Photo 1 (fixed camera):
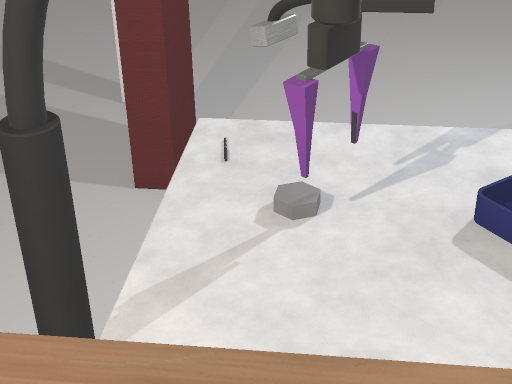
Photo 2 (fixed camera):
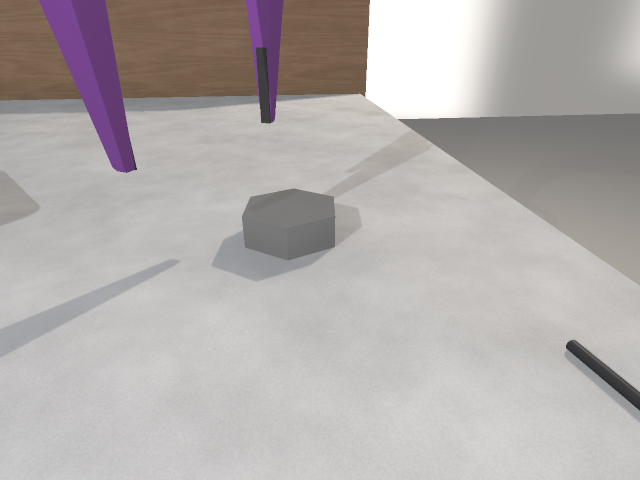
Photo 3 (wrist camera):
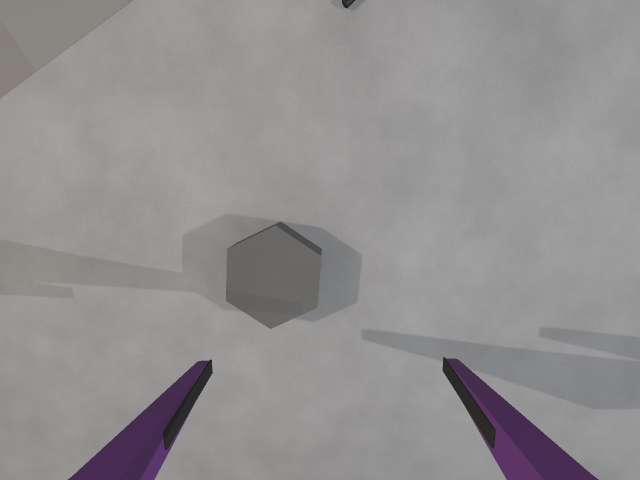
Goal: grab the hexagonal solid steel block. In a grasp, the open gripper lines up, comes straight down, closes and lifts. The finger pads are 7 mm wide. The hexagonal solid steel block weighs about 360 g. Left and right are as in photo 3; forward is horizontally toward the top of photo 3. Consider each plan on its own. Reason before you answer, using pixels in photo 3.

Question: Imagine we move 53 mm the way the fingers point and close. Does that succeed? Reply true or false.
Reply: Open fingertips: [242, 316] and [410, 314]
Their height above the table: 8 mm
Way in: clear.
The fingers overlap it by 11 mm from their tips.
They only catch its edge, so the first finger pushes it aside.
Answer: false

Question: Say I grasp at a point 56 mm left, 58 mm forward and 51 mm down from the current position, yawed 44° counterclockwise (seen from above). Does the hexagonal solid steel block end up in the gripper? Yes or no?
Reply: Open fingertips: [170, 281] and [288, 155]
Their height above the table: 10 mm
Way in: clear.
Between the pads: nothing. They close 8 mm to the side of it.
Answer: No

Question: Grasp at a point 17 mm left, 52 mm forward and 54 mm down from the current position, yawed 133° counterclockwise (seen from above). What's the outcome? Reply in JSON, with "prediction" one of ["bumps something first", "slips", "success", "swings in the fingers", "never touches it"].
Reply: Open fingertips: [233, 164] and [355, 289]
Their height above the table: 7 mm
Way in: clear.
The fingers overlap it by 12 mm from their tips.
They meet a corner or a slope.
That's too steep for friction to hold.
Answer: {"prediction": "slips"}

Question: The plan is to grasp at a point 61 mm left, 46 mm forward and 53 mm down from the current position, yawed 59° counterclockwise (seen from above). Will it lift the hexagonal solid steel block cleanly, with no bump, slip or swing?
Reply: Open fingertips: [184, 311] and [262, 163]
Their height above the table: 9 mm
Way in: clear.
Between the pads: nothing. They close 3 mm to the side of it.
Answer: No.

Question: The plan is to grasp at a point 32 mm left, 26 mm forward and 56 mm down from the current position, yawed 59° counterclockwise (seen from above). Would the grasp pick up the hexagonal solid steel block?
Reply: Open fingertips: [235, 339] and [315, 198]
Their height above the table: 5 mm
Way in: clear.
The fingers overlap it by 15 mm from their tips.
Width at the pads: 51 mm
Once gripped, the pads press on it about 5° from head-on.
Weight: about 360 g
Center of mass: [275, 273], 2 mm horizontally from the middle of where it's gripped
The pads can hold that.
Answer: Yes

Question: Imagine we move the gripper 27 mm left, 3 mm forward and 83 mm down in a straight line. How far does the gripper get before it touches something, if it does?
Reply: Path of the gripper's tip: [326, 364] to [286, 292]
Height above the table: 61 mm to -22 mm
After 66 mm, a finger hits the table at [374, 309].
Answer: About 66 mm
